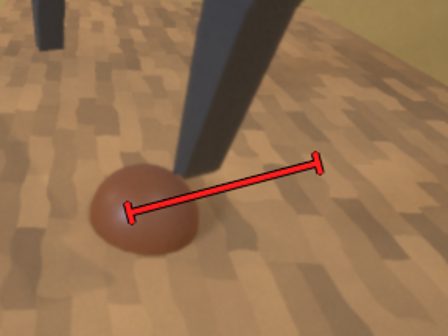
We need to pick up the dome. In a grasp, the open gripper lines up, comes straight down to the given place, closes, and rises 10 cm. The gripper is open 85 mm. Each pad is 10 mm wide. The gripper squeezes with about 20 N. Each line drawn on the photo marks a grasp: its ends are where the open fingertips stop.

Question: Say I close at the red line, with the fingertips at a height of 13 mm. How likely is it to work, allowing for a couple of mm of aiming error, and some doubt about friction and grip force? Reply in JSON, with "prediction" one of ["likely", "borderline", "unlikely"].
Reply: {"prediction": "unlikely"}
